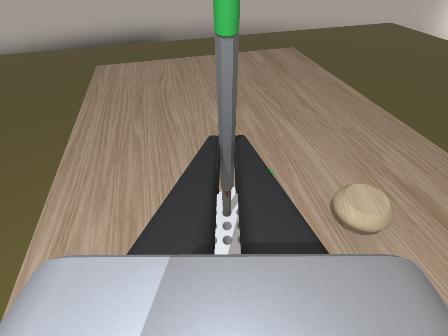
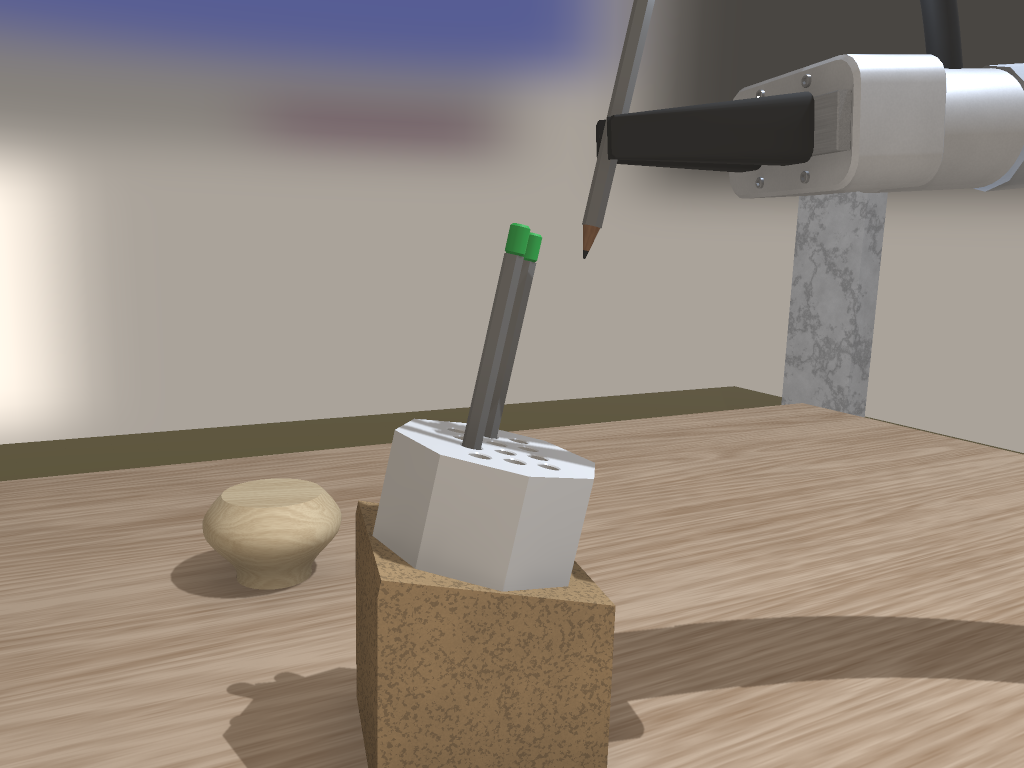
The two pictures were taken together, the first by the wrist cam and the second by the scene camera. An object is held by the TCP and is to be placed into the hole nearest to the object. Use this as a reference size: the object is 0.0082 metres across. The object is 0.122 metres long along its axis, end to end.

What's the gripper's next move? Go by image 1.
It's lined up and straight, so push it straight in.
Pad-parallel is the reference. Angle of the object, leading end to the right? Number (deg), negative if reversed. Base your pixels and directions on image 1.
-0.1
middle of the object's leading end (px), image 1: [227, 196]
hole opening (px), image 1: [227, 239]
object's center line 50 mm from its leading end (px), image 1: [227, 149]
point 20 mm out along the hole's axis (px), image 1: [227, 231]
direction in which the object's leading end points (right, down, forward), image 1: [0.01, 0.59, 0.81]
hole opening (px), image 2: [537, 457]
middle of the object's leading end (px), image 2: [584, 258]
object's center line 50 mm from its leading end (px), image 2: [612, 135]
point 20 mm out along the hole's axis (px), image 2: [548, 411]
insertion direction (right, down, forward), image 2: [-0.22, 0.97, 0.11]
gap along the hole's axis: 84.2 mm
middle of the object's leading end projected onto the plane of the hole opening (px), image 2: [537, 457]
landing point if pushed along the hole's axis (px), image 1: [227, 239]
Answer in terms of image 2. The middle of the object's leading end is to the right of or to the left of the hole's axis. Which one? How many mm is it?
right, 0.1 mm
